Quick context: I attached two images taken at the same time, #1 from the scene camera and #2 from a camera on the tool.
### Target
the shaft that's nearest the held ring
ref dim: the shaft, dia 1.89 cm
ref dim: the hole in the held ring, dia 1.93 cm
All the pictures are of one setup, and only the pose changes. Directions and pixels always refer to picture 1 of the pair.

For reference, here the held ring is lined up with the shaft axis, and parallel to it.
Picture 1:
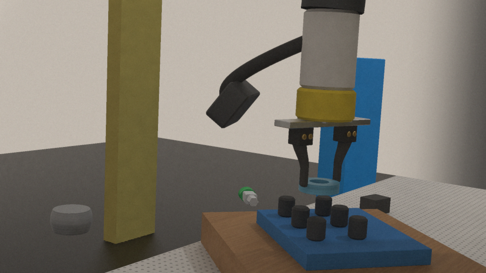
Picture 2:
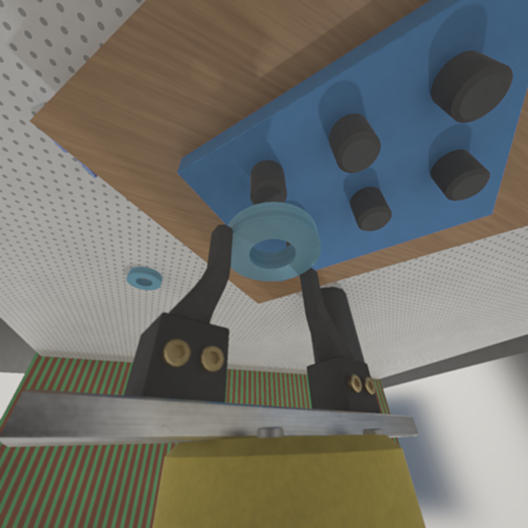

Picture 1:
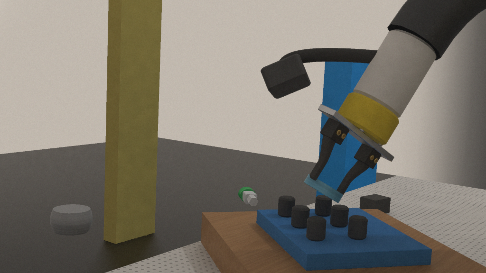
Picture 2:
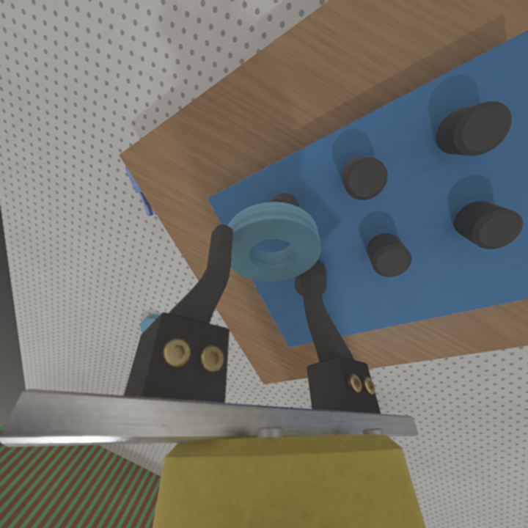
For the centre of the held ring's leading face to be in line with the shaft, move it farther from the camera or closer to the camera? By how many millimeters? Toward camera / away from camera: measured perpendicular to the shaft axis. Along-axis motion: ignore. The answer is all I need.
Closer, 1 mm
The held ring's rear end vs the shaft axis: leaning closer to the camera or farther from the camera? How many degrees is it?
Farther, 13°
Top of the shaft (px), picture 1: (316, 218)

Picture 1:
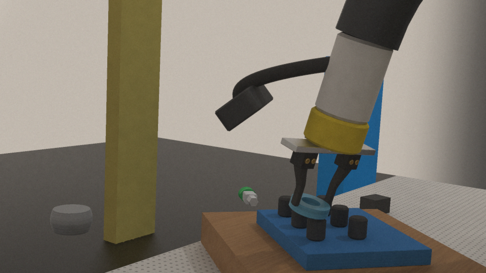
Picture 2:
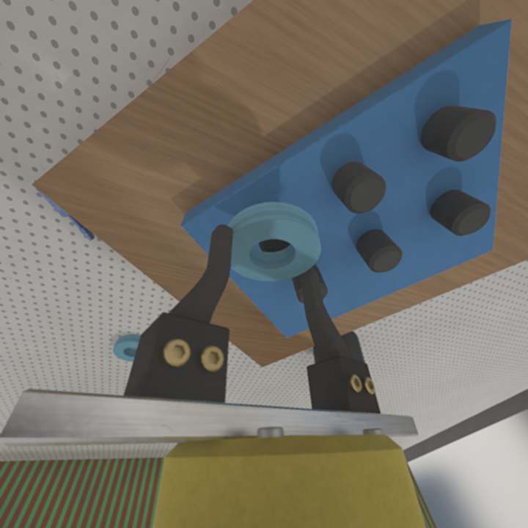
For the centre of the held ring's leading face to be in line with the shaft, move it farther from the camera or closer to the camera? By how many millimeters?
Farther, 4 mm
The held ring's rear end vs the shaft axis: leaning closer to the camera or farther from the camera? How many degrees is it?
Closer, 6°
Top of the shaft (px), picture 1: (316, 218)
